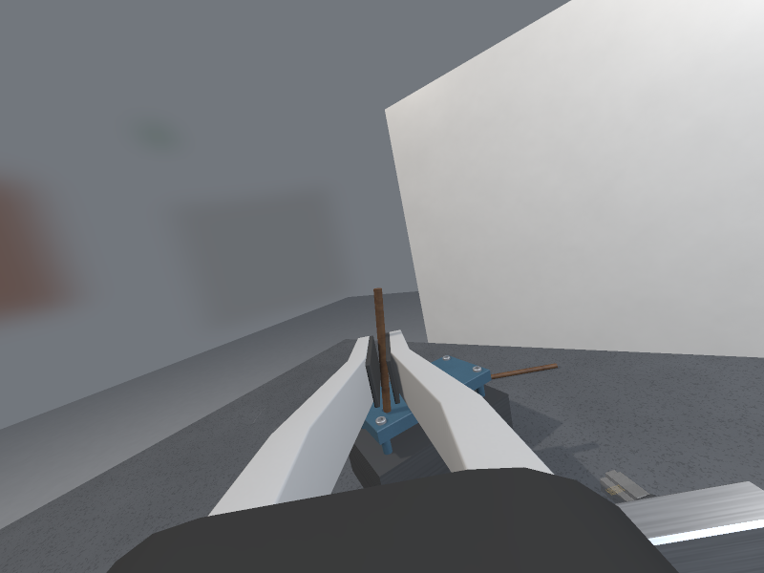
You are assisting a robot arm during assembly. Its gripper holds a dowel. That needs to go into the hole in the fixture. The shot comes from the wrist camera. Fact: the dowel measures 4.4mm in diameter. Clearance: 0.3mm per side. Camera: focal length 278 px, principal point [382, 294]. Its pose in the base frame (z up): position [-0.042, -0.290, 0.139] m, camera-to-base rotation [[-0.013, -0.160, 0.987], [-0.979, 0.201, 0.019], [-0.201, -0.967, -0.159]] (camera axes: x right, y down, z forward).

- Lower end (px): [387, 410]
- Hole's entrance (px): [385, 409]
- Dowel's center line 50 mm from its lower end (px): [380, 323]
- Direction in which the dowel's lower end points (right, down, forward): [0.07, 0.98, 0.18]
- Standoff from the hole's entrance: 1 mm
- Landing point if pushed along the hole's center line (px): [387, 412]
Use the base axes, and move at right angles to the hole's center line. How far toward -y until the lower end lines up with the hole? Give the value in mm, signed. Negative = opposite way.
-1
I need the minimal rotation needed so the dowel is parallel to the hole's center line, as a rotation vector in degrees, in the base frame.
[-7, 1, 0]
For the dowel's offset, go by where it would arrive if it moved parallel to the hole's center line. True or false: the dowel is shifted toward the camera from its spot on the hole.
True
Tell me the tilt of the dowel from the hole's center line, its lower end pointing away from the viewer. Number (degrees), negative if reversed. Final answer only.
2
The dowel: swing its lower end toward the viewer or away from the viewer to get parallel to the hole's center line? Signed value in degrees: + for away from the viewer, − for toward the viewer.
-2
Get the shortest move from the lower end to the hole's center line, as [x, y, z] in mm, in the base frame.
[3.7, 0.9, 0.0]
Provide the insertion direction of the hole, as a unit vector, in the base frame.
[0.00, 0.00, -1.00]
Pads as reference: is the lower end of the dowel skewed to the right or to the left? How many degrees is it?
Left, 7 degrees
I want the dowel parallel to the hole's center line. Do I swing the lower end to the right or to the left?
Right
